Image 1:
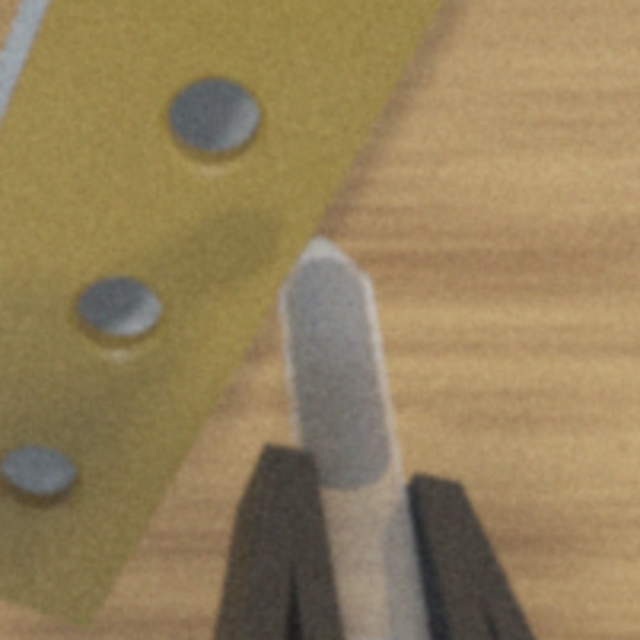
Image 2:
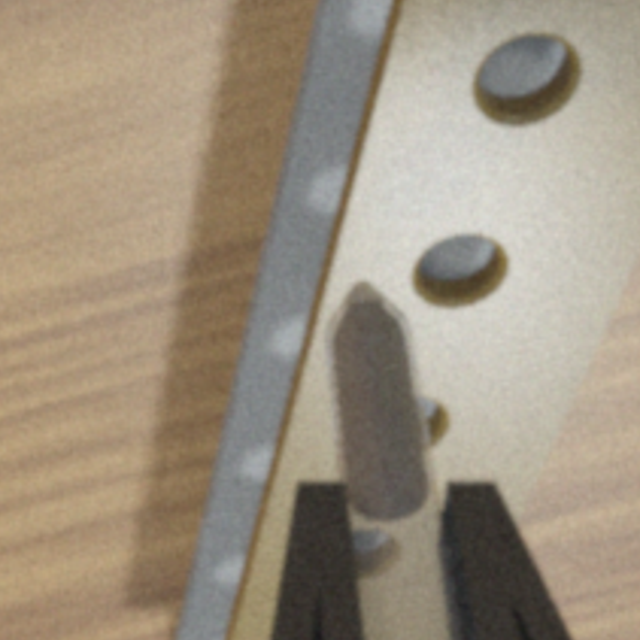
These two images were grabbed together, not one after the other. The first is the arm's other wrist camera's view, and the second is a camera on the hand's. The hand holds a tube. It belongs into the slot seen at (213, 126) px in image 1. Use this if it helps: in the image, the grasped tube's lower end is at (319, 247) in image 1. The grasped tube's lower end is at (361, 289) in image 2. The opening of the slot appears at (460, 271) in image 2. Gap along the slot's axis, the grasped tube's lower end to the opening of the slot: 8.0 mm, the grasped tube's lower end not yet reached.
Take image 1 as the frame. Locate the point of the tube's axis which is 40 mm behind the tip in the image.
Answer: (359, 550)
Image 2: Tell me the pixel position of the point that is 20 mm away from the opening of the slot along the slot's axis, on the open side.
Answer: (496, 405)
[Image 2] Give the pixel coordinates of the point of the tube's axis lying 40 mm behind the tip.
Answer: (399, 578)
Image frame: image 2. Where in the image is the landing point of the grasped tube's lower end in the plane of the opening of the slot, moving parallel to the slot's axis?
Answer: (350, 237)
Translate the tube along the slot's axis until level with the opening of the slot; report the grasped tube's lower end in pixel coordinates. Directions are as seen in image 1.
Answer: (315, 206)
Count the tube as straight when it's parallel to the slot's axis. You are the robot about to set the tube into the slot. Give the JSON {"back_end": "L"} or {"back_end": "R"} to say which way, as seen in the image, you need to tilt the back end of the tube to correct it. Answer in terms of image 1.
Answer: {"back_end": "L"}
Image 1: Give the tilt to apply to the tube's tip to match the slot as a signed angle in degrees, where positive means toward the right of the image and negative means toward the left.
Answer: +2°
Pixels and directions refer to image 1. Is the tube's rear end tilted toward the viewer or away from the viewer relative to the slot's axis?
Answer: away
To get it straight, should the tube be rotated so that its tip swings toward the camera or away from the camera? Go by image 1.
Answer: Away from the camera
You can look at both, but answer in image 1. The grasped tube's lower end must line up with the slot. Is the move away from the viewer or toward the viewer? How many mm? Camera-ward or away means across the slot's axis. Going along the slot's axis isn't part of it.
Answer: toward, 9 mm
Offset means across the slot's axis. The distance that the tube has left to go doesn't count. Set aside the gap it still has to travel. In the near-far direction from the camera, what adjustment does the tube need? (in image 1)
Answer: Move it nearer the camera.
